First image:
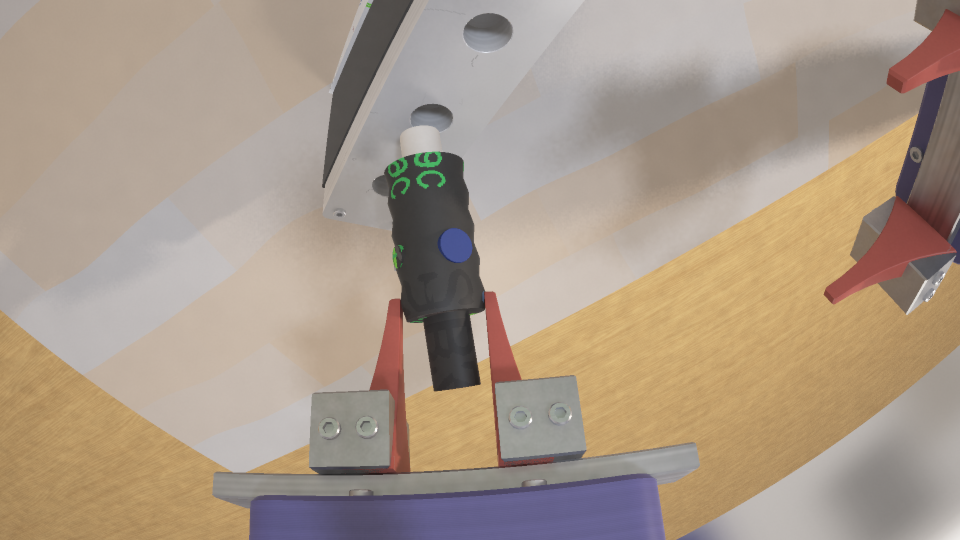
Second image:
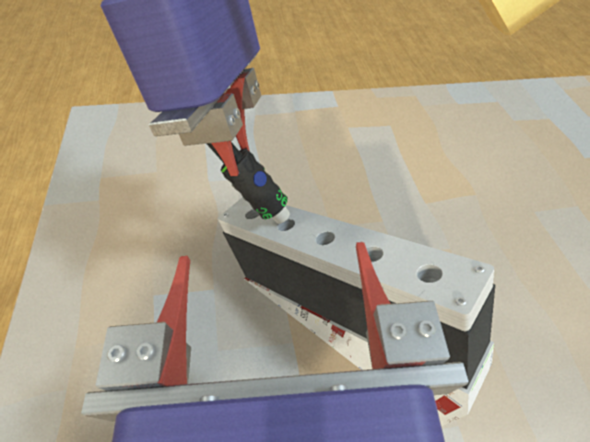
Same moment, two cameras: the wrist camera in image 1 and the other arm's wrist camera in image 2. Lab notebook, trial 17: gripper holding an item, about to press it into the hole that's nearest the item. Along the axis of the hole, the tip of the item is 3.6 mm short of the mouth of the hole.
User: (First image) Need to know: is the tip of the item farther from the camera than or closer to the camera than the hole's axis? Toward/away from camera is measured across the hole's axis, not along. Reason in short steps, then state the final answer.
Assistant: The first image: tip at (419, 134), hole at (431, 119)
The second image: tip at (283, 217), hole at (286, 224)
Let g be the gap along the axis, d the offset away from the first image's camera, and s the offset to the right in the first image
s ≈ -3.5 mm
In the first image it looks 4.0 mm out along the axis: 0.71 g + 0.7 d + 0.01 s = 4.0
In the second image it looks -0.1 mm across the axis (right is positive): -0.87 d - 0.48 s = -0.1
Solving: g = 3.7 mm, d = 2.0 mm
Answer: farther
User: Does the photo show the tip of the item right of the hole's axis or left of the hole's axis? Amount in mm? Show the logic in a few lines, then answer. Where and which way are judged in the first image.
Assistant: Tip at (419, 134), hole at (431, 119)
Gap along the axis ≈ 3.6 mm
Pushed straight in, it lands at (419, 125)
Its miss has a component of 12.5 px left
Scale that way ≈ 3.53 px/mm
Offset = 12.5 / 3.53 = 3.5 mm
Answer: left, 3.5 mm
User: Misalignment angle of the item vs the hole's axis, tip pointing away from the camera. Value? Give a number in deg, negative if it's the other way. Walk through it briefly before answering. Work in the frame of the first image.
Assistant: If it were straight, the item would be seen about 47° from end-on
It's seen about 64° from end-on
Its back end leans 64 - 47 = 17° farther from the camera, so its tip points closer to the camera
Answer: -17
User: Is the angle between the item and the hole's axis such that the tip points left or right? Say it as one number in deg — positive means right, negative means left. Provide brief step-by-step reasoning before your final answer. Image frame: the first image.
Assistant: Tip at (419, 134)
50 mm back along its center line: (444, 310)
If it were straight, that would be at (425, 295)
The difference has a component of 19.2 px right
At about 4.11 px/mm, that's 19.2 / 4.11 = 4.7 mm
Its back end leans asin(4.7 / 50) = 5° that way, so its tip points left
Answer: -5
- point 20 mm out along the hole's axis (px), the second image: (277, 200)
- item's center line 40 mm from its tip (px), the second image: (245, 174)
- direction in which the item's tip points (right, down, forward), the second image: [0.54, 0.64, 0.55]
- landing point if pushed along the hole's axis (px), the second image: (284, 221)
